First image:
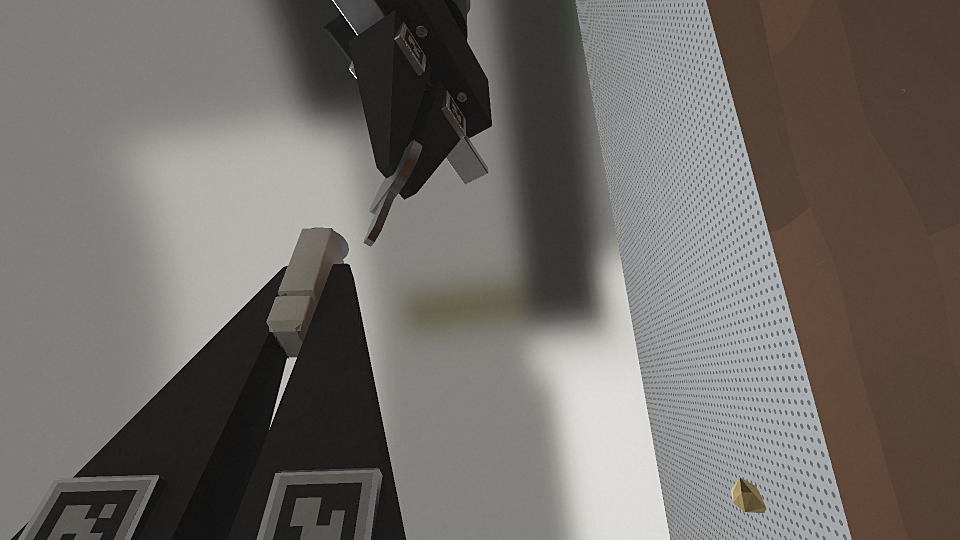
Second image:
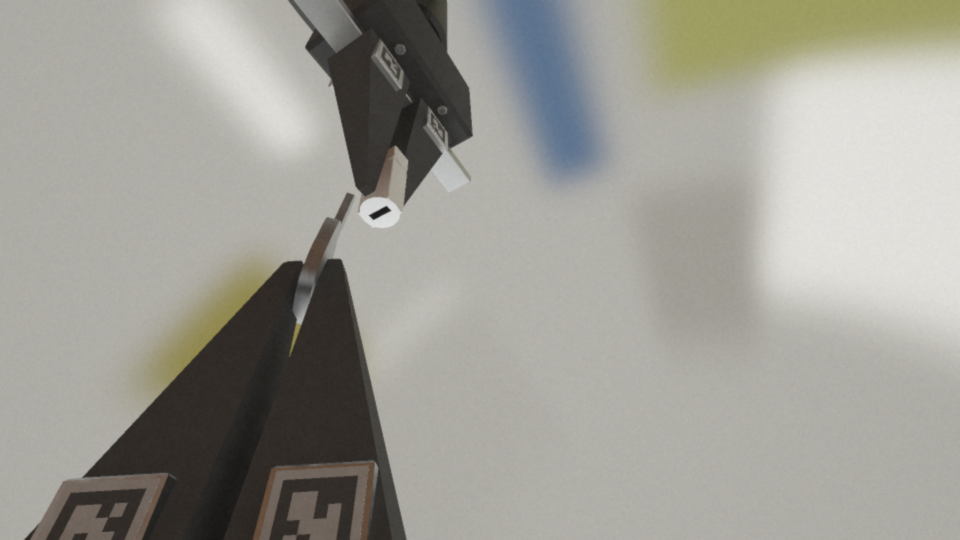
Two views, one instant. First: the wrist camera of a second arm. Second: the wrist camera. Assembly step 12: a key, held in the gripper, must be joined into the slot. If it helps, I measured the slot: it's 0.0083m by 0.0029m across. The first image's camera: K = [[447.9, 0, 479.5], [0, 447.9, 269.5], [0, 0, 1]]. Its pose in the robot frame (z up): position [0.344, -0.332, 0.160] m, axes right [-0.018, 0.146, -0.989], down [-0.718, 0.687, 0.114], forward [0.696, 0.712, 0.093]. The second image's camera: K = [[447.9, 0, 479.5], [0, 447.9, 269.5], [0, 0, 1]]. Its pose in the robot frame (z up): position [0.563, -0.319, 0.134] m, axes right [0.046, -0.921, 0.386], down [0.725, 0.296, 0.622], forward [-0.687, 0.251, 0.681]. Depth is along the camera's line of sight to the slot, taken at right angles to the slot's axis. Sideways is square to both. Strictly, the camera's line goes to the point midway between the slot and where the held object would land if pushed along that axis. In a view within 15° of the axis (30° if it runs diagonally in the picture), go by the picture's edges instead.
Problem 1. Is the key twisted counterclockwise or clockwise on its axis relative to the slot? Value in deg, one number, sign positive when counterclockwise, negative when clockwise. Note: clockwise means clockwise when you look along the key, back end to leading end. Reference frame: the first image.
38
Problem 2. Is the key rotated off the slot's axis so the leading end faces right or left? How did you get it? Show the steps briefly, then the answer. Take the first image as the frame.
Leading end at (369, 242)
30 mm back along its center line: (392, 186)
If it were straight, that would be at (382, 182)
The difference has a component of 10.8 px right
At about 3.03 px/mm, that's 10.8 / 3.03 = 3.6 mm
Its back end leans asin(3.6 / 30) = 7° that way, so its leading end points left
Answer: left
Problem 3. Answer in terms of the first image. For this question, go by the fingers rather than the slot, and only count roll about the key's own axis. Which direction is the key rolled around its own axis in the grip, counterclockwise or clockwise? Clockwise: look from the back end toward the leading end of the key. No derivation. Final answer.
clockwise
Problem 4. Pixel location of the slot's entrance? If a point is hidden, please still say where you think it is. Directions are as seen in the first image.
(324, 245)
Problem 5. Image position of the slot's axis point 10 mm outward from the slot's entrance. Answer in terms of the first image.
(331, 223)
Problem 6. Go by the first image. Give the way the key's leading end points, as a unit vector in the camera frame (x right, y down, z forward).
[-0.08, 0.68, -0.73]
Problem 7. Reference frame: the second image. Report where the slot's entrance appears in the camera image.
(379, 212)
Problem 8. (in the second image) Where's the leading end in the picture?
(350, 197)
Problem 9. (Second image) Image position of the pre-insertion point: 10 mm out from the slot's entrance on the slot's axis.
(376, 232)
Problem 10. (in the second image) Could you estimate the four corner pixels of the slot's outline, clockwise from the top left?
(368, 215), (386, 205), (391, 210), (373, 220)
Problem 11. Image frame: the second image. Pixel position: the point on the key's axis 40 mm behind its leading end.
(311, 282)
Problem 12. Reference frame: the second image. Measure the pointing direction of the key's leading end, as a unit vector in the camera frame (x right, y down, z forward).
[0.05, -0.68, 0.73]
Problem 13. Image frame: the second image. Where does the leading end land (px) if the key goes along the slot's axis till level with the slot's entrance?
(352, 191)
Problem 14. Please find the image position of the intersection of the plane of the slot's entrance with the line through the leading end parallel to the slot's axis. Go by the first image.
(367, 249)
